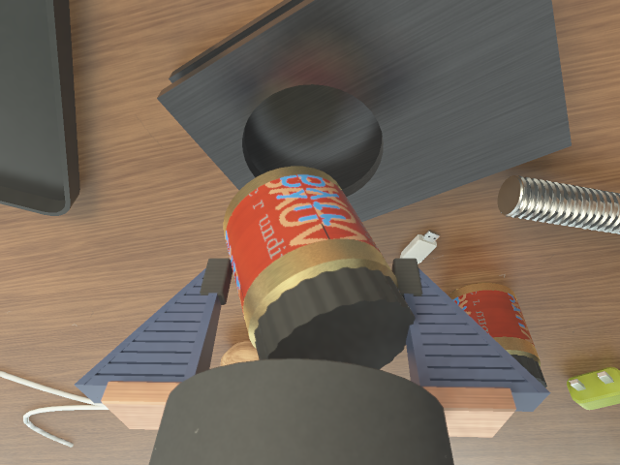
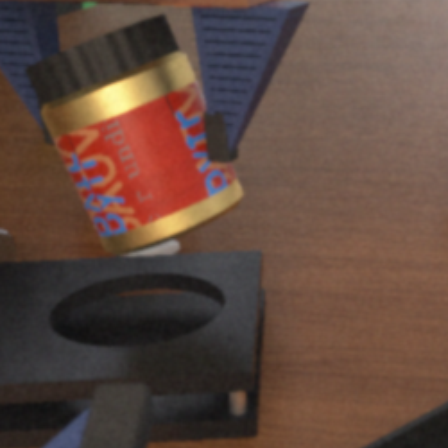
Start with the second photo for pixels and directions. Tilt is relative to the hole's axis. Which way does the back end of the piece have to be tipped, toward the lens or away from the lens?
Toward the lens
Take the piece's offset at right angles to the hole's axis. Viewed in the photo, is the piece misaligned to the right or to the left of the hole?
Right
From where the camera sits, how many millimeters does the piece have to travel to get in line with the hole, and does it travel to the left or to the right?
16.2 mm, to the left
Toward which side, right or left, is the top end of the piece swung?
left
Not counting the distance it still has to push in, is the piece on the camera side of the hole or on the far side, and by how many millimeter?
On the far side, 3.5 mm.
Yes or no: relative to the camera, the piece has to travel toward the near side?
Yes
